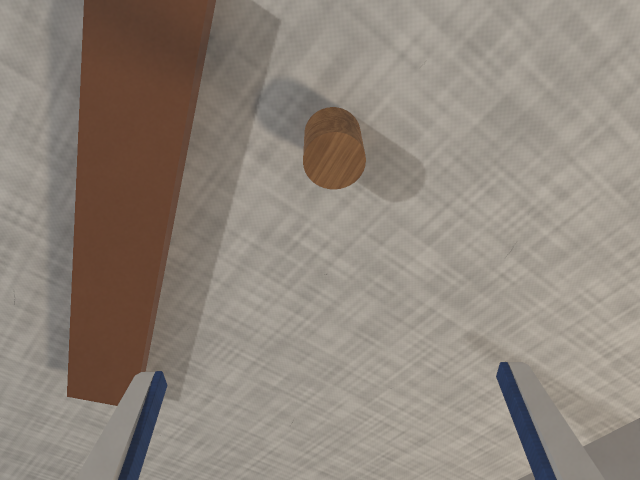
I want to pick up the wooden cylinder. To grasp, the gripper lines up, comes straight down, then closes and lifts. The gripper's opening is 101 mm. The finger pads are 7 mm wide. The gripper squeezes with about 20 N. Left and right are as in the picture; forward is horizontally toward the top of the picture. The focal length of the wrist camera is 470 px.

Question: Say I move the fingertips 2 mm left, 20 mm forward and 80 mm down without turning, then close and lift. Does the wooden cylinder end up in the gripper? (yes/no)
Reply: no

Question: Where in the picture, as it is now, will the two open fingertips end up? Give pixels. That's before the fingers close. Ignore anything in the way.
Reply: (200, 191) and (441, 183)

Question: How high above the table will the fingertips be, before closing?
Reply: 45 mm
